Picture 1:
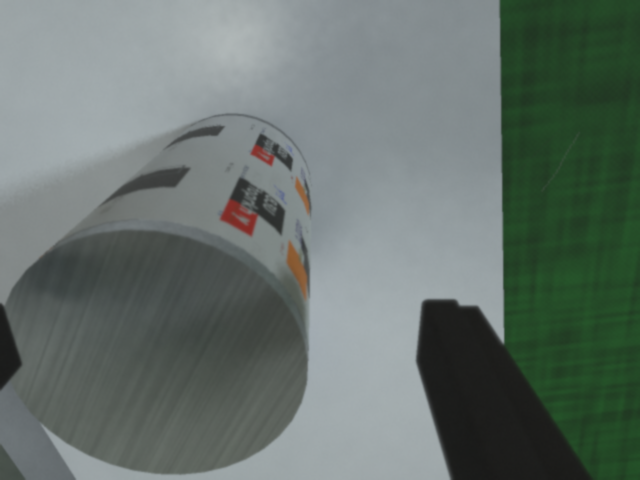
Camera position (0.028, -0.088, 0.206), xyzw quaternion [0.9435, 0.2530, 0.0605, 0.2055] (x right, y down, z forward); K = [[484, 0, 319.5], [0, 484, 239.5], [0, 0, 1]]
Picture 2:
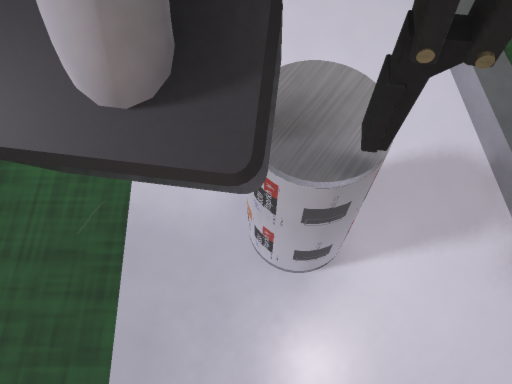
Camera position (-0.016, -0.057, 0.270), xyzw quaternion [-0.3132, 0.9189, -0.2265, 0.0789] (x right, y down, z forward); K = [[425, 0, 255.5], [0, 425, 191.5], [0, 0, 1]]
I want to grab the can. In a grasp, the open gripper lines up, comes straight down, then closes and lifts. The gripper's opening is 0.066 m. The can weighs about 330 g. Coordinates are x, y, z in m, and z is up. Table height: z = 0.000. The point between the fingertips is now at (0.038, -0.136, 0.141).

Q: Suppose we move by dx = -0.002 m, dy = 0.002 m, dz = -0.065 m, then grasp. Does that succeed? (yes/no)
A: no

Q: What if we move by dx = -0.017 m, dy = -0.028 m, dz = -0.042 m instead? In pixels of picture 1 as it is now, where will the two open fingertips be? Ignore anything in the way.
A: (11, 288) and (269, 287)

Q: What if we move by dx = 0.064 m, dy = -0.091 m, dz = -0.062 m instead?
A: (211, 478) and (386, 476)
